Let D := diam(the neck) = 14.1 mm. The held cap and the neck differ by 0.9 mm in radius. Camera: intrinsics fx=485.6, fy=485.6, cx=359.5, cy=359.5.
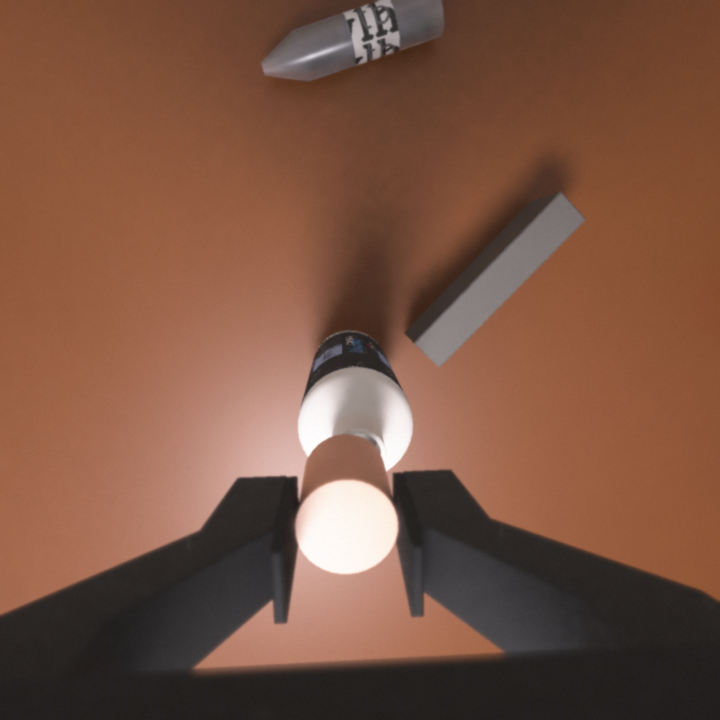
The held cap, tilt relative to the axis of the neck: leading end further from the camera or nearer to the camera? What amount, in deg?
0°
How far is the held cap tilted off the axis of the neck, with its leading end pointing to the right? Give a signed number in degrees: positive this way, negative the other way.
0
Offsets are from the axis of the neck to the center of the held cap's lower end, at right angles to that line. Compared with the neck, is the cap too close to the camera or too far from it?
Too close
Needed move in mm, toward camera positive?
-1.1 mm
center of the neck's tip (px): x=358, y=455
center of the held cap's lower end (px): x=345, y=471
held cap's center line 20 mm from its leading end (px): x=346, y=516
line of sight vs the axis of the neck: 22°
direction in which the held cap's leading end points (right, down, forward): [-0.04, -0.19, 0.98]
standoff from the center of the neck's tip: 11.9 mm
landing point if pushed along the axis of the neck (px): x=344, y=452
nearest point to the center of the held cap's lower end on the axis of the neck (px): x=360, y=475
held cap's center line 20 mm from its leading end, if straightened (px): x=346, y=516
